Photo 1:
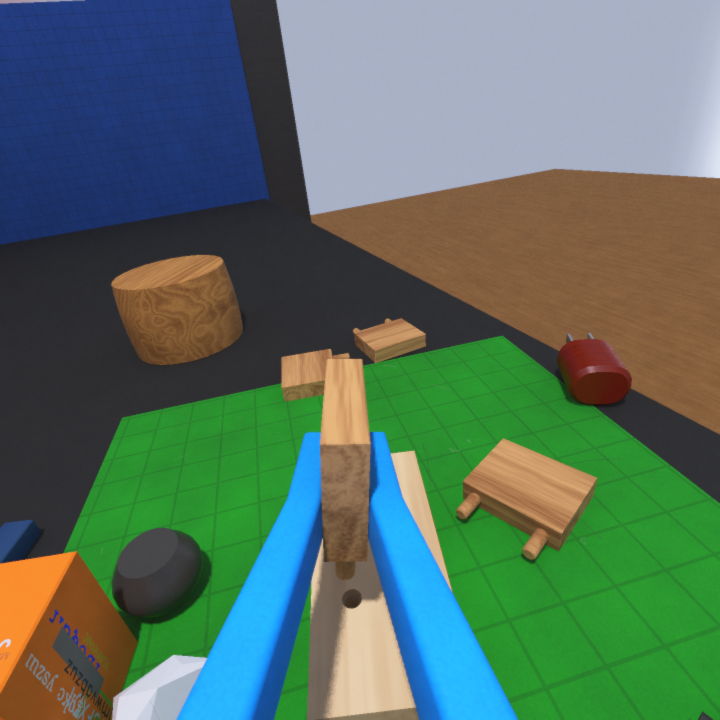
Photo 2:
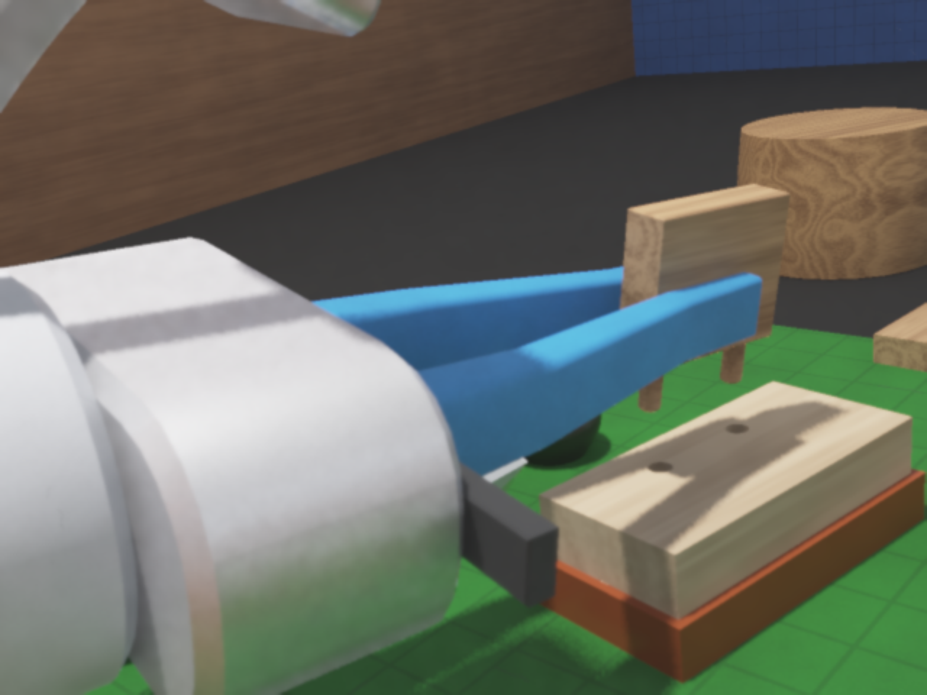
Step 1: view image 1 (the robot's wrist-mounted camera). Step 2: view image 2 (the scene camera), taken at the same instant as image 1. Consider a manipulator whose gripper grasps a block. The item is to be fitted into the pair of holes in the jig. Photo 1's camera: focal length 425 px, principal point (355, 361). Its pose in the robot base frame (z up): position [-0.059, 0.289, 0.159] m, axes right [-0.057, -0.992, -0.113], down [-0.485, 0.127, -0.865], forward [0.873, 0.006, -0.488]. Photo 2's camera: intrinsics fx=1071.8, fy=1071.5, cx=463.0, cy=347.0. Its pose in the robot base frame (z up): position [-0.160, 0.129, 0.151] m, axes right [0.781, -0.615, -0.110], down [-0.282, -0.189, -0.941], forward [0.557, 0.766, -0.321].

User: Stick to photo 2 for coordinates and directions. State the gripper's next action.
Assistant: Swing the block's rear end 8 deg left, pivoting on its leading end. Shift the block 1.6 mm right and 2.4 mm to the far side. Then push it straight in.
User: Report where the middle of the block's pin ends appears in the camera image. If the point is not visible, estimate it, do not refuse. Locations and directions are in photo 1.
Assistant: (345, 531)
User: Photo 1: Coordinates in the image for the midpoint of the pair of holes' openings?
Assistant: (349, 555)
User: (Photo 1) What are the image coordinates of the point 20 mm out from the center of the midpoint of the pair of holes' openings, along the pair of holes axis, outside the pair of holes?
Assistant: (342, 515)
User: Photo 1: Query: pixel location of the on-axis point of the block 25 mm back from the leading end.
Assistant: (345, 468)
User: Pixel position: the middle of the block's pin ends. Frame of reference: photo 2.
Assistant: (690, 393)
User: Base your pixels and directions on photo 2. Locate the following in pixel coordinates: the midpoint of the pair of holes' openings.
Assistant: (699, 447)
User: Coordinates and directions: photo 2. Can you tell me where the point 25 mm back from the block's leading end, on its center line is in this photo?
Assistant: (700, 301)
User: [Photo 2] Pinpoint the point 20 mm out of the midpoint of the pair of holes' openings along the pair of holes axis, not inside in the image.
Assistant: (696, 376)
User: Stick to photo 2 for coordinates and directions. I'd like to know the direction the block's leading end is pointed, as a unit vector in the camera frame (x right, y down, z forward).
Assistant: [-0.02, 0.93, 0.38]
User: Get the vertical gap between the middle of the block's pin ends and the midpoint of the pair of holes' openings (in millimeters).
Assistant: 16.1
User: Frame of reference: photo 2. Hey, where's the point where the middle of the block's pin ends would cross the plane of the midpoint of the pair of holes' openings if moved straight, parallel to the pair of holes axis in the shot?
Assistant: (693, 451)
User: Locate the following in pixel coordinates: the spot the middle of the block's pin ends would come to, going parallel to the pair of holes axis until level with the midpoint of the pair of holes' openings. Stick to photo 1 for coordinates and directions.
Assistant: (351, 563)
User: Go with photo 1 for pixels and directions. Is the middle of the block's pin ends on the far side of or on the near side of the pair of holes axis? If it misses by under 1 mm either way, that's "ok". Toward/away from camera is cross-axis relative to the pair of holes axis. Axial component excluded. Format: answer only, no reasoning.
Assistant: near side
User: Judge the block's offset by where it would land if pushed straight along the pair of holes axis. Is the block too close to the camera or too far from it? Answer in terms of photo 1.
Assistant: Too close
